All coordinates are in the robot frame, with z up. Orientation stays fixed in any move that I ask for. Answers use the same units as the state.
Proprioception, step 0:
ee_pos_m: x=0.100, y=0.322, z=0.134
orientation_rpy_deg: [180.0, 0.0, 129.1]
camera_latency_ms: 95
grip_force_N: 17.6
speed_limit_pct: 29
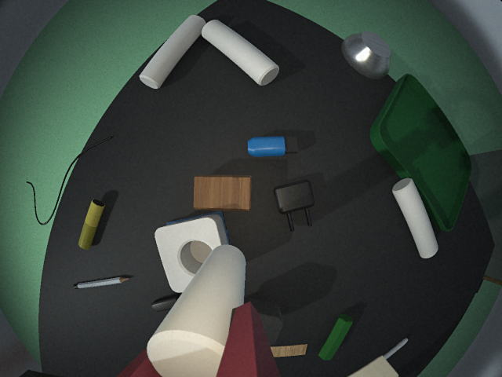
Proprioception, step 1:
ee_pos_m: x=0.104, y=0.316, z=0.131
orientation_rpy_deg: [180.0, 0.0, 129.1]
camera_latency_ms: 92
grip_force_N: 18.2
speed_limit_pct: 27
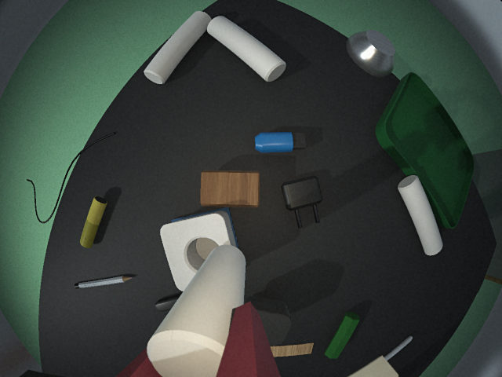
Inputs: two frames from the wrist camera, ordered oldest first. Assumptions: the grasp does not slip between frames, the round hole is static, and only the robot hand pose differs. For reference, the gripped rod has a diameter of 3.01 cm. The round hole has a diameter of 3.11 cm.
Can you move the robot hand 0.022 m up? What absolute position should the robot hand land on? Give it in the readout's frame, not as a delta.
x=0.104, y=0.316, z=0.153
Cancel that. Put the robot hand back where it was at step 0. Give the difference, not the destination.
x=-0.004, y=0.006, z=0.003
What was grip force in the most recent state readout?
18.2 N
